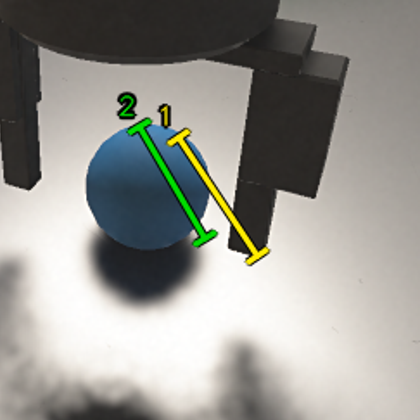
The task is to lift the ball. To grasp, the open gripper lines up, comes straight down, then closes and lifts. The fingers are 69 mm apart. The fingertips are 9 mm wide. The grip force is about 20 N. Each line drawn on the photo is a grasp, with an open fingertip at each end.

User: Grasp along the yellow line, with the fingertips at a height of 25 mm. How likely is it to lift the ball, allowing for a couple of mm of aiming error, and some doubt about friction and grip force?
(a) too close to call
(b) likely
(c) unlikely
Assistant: c
